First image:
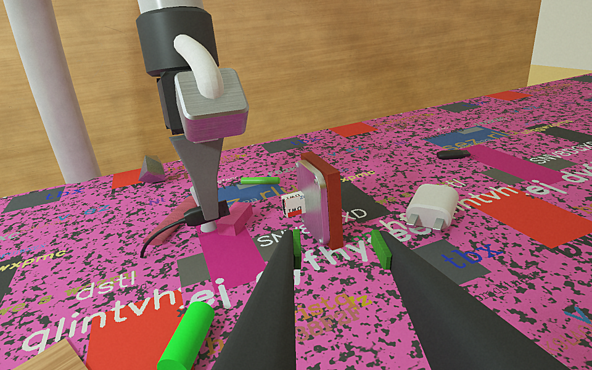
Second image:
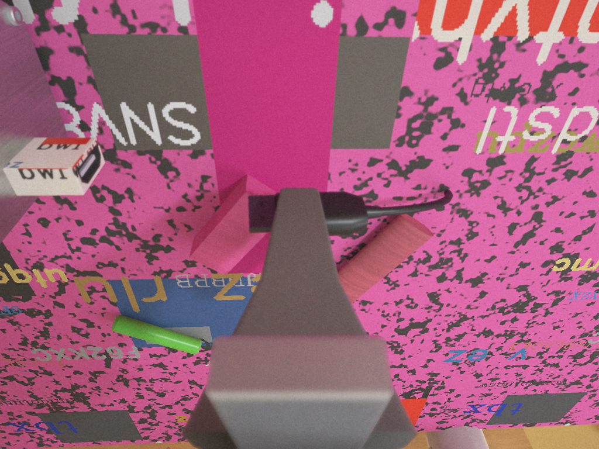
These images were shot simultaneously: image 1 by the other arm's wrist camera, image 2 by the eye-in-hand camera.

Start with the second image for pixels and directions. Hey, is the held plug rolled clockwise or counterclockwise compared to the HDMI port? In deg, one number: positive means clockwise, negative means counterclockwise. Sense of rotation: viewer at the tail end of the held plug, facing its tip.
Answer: -10.0
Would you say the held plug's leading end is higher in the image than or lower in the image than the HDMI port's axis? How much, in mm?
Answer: Lower, 16 mm
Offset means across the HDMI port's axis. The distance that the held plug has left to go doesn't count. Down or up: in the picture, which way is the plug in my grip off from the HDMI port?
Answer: down
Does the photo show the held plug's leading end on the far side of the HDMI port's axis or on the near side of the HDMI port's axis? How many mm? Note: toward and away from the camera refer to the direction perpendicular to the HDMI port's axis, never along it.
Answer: Far side, 3 mm
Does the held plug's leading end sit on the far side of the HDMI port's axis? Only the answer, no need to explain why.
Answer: Yes
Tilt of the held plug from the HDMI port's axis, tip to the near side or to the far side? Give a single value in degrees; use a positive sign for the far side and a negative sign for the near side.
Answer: -4.8
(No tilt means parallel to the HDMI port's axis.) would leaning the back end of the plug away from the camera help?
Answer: no
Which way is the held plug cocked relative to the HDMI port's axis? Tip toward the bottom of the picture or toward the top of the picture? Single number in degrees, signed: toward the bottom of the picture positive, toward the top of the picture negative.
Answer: 0.7
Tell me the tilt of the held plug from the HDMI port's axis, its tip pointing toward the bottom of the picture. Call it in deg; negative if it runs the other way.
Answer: 0.7
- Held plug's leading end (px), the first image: [228, 206]
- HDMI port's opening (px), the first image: [283, 206]
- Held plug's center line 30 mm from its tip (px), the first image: [195, 216]
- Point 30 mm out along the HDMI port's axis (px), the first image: [252, 215]
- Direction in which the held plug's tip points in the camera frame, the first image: [0.93, -0.29, 0.23]
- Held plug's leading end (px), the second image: [248, 215]
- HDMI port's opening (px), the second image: [90, 165]
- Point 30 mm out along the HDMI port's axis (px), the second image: [189, 165]
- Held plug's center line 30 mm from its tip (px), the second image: [338, 213]
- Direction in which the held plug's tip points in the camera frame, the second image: [-0.99, 0.03, -0.14]
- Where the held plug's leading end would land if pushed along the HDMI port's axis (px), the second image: [98, 217]
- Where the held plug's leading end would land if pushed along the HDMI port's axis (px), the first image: [277, 194]
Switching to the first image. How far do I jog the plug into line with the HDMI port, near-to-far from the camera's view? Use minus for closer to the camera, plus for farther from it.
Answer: -10 mm
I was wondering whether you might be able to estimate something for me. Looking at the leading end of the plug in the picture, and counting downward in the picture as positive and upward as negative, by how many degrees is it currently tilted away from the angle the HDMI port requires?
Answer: -2.8°
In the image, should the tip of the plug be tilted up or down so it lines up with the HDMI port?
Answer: down
